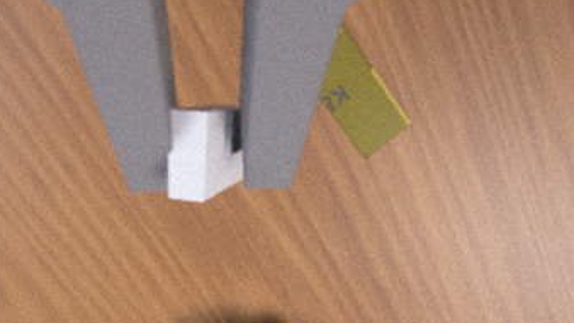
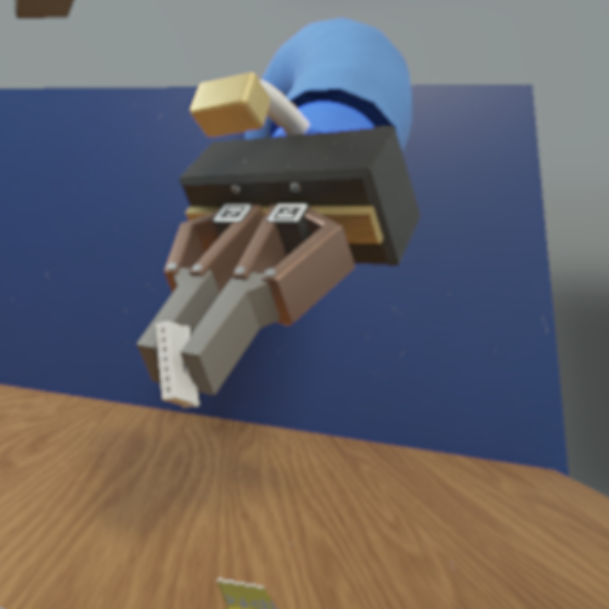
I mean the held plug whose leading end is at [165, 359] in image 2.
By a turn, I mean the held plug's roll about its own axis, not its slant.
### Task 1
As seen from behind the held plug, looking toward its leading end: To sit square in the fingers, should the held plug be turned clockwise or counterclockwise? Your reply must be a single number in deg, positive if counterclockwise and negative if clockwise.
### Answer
17
